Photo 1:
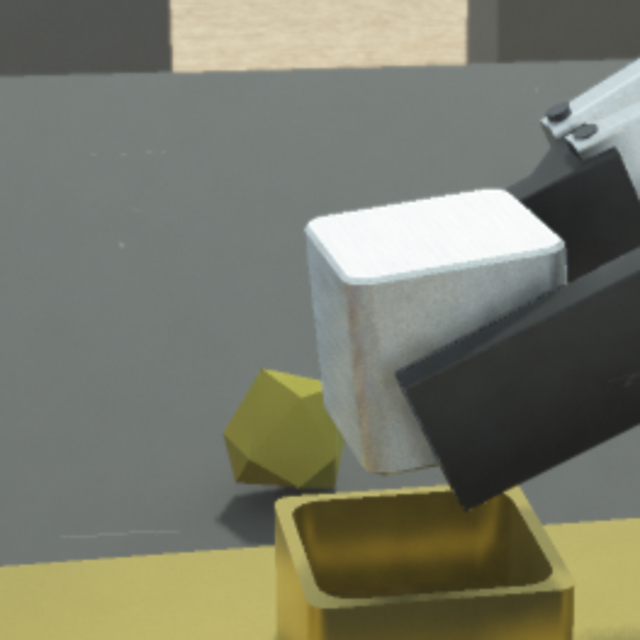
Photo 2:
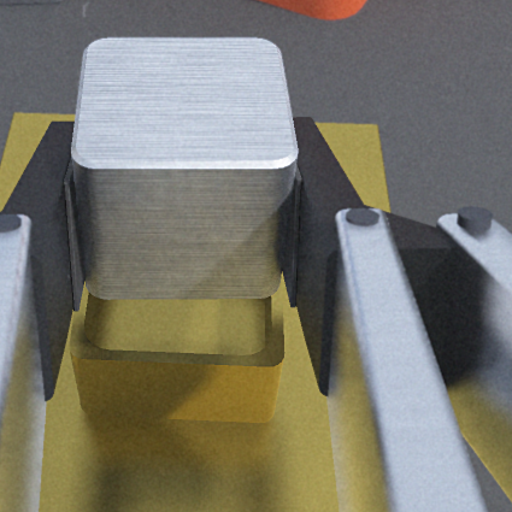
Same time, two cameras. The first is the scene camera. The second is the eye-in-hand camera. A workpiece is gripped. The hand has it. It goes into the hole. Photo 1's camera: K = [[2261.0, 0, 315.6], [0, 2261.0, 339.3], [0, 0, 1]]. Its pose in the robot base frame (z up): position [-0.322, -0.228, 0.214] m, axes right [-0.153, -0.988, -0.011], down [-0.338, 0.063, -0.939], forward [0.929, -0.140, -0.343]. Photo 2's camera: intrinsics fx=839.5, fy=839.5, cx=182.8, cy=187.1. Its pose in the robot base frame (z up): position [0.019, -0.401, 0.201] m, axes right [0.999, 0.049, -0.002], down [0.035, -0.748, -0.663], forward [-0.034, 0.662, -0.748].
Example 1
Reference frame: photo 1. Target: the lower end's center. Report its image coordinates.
(447, 420)
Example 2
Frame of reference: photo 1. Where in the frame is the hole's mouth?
(418, 541)
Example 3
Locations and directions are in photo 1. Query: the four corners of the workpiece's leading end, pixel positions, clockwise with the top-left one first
(325, 403), (515, 368), (578, 439), (372, 478)
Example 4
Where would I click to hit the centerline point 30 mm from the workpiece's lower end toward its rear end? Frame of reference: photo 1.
(431, 247)
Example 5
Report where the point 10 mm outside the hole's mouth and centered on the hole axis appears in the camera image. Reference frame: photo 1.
(419, 485)
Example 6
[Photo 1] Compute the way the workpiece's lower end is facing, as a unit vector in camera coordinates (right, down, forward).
[0.10, 0.93, 0.35]
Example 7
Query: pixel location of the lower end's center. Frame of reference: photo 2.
(181, 230)
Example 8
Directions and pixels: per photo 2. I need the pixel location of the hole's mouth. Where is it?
(181, 273)
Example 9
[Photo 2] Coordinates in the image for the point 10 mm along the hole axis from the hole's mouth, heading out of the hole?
(180, 245)
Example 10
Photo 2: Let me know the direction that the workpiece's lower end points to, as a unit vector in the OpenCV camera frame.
[-0.01, 0.73, 0.68]
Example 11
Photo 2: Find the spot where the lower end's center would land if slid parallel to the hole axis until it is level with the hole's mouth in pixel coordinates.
(182, 292)
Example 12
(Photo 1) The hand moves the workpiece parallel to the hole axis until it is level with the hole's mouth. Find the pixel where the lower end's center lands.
(446, 537)
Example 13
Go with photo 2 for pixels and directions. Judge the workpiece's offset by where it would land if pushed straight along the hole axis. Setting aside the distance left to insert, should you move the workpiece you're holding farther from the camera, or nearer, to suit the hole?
Farther
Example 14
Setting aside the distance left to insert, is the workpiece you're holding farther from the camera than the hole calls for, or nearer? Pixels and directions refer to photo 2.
Nearer
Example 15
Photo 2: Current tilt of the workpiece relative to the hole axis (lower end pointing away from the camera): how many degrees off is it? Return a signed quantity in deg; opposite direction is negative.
-5
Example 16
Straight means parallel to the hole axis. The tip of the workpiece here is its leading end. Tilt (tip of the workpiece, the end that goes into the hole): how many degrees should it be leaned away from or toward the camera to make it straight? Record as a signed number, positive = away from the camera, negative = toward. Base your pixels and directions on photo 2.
5°
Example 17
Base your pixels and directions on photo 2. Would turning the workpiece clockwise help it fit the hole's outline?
Yes.
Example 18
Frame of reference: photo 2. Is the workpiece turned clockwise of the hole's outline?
No.
